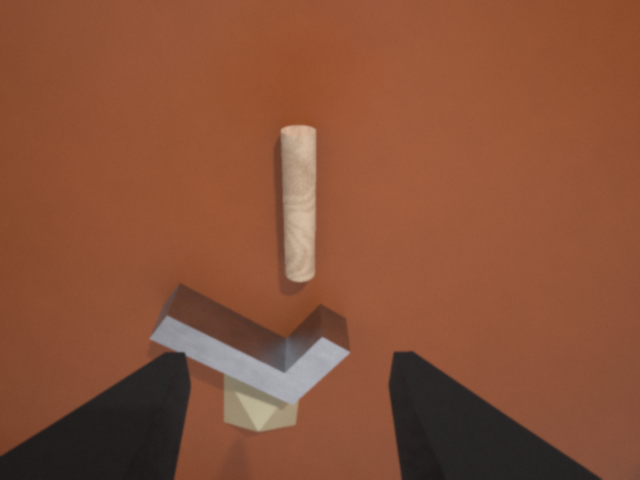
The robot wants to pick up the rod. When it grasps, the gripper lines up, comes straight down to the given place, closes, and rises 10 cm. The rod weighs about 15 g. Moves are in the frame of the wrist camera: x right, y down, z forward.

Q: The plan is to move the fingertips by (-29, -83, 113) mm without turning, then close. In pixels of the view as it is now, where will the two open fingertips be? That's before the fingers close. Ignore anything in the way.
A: (196, 147) and (301, 148)

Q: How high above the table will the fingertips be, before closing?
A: 13 mm

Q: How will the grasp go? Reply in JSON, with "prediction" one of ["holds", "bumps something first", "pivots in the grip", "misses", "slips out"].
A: {"prediction": "bumps something first"}
